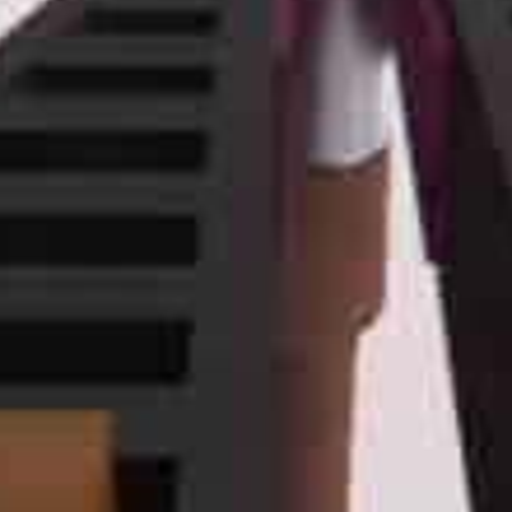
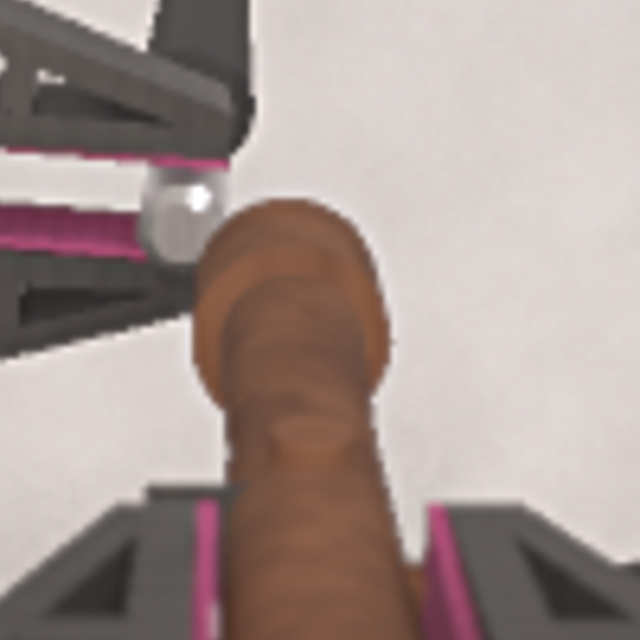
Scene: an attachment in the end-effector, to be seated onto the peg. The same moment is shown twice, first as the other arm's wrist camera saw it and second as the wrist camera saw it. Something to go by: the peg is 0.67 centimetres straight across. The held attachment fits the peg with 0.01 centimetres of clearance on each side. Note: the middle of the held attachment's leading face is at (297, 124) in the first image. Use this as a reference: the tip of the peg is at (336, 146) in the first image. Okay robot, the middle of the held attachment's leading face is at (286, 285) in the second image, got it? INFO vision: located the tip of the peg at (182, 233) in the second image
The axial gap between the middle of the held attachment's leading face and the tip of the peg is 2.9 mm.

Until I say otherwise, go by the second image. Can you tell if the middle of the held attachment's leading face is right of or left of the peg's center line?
Right
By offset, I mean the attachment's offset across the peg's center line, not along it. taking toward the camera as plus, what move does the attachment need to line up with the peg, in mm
+3.1 mm
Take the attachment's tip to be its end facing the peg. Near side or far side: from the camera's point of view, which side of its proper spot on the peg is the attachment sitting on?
Far side
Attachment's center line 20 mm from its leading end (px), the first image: (294, 364)
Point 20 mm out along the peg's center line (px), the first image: (330, 405)
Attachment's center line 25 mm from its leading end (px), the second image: (297, 400)
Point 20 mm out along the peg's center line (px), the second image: (175, 313)
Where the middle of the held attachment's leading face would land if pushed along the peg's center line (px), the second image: (285, 274)
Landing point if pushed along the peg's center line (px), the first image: (297, 87)
